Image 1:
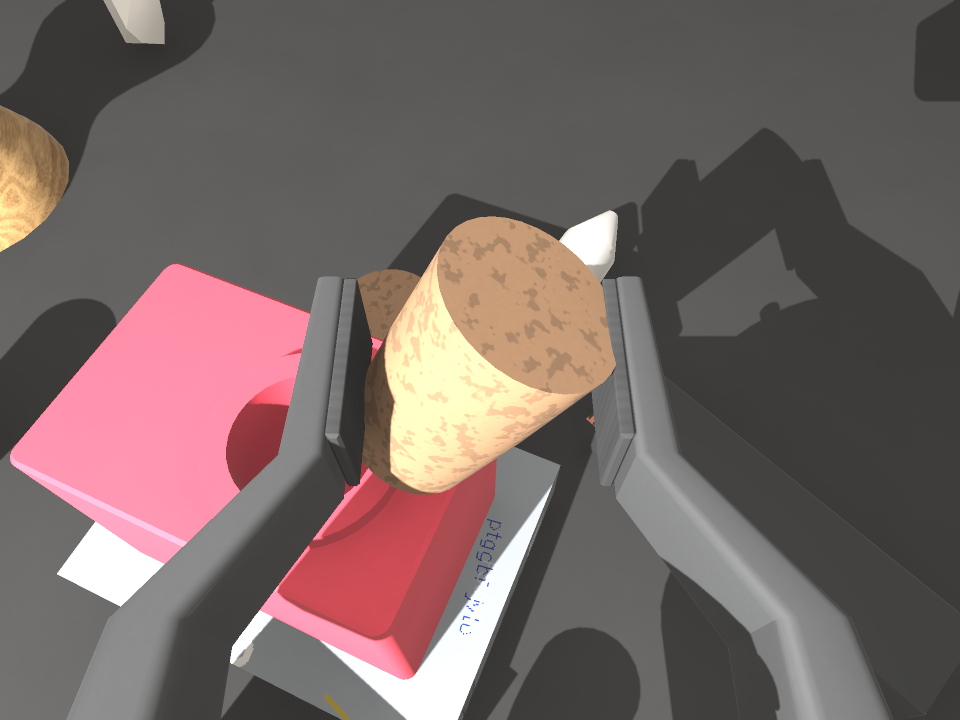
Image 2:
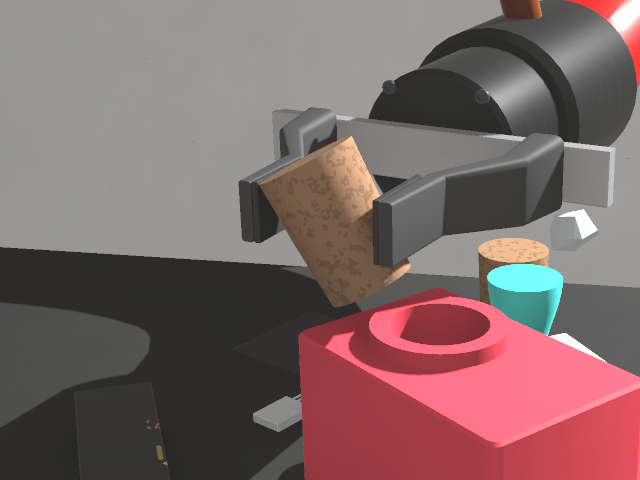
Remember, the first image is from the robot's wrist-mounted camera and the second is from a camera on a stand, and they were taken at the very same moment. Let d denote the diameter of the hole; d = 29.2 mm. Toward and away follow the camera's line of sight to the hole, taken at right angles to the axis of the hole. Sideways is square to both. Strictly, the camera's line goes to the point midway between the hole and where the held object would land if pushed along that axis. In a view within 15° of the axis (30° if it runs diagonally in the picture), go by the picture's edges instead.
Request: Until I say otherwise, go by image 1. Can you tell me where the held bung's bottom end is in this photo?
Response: [414, 428]
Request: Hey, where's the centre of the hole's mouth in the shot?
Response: [302, 440]
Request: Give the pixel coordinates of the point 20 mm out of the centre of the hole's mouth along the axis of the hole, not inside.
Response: [276, 391]
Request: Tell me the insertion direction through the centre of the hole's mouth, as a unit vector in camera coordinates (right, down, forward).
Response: [0.00, 0.52, 0.86]
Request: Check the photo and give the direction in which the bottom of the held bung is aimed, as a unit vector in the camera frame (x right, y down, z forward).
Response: [-0.47, 0.51, 0.72]
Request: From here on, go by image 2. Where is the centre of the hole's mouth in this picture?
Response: [439, 323]
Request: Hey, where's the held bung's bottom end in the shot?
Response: [371, 285]
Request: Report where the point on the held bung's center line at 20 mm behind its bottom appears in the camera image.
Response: [339, 225]
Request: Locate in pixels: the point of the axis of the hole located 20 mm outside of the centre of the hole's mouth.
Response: [439, 258]
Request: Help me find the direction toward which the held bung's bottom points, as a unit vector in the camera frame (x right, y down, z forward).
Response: [0.47, 0.88, 0.12]
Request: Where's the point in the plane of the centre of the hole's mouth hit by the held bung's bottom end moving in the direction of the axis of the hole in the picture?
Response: [371, 308]
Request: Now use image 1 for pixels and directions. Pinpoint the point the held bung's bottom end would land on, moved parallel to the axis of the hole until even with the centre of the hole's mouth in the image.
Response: [417, 444]
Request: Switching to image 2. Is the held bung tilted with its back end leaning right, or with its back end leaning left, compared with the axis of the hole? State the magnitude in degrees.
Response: Left, 27 degrees
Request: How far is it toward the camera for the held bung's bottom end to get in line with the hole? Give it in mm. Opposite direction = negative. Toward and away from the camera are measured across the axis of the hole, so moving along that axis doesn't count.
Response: 11
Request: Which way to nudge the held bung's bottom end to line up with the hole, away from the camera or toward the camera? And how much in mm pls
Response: Toward, 11 mm
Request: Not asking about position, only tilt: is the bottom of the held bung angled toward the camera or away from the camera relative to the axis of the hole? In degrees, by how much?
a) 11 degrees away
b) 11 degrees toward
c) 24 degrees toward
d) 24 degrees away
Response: b
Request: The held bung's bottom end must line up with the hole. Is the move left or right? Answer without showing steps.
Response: Right
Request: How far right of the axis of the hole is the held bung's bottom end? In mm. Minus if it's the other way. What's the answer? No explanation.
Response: -19
